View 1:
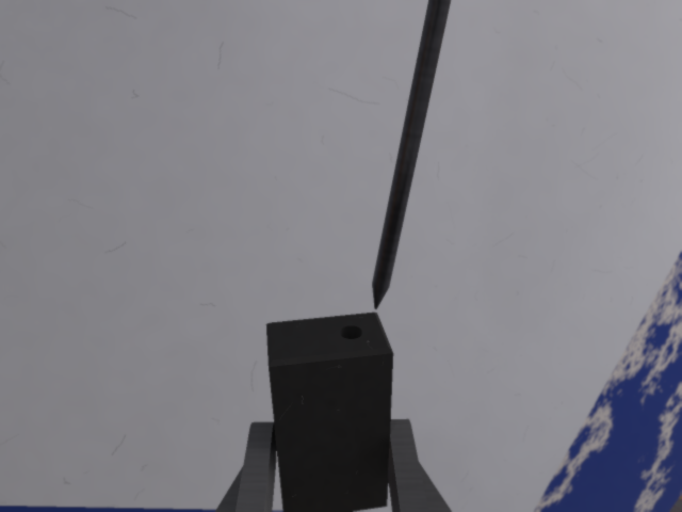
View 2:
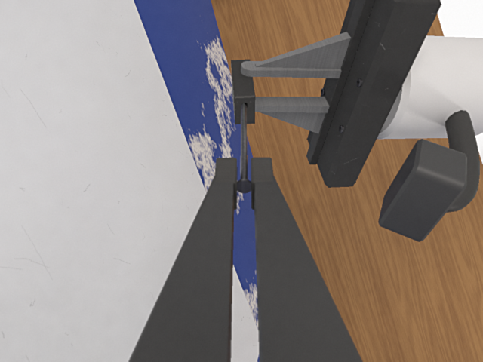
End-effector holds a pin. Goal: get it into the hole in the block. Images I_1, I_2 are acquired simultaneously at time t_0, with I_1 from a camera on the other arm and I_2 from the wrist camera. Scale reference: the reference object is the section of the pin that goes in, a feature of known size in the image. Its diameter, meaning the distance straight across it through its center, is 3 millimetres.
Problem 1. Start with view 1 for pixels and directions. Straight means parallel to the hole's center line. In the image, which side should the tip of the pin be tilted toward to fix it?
Right

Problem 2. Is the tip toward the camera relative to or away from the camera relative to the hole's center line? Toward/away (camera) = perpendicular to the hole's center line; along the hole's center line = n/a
away

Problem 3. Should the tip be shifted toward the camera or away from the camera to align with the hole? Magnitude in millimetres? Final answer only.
toward, 1.8 mm

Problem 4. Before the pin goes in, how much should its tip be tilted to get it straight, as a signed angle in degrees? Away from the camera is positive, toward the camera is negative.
+5.6°

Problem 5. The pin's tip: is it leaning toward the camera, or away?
toward
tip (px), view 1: [375, 309]
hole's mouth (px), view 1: [351, 332]
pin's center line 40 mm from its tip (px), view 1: [428, 55]
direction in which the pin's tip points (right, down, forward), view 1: [-0.15, 0.91, 0.37]
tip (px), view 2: [243, 102]
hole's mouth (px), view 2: [245, 105]
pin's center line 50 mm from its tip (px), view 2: [243, 154]
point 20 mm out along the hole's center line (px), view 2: [247, 128]
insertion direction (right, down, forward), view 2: [-0.06, -0.74, 0.66]
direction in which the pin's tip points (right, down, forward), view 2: [0.00, -0.61, 0.79]
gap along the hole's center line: 3.5 mm
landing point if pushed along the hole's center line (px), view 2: [243, 99]
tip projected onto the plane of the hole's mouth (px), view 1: [375, 326]

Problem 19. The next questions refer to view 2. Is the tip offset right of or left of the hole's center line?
left

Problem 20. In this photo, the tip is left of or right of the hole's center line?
left

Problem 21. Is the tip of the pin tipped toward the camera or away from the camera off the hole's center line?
away

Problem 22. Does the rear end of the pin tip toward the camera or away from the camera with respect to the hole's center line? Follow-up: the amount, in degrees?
toward, 10.8°
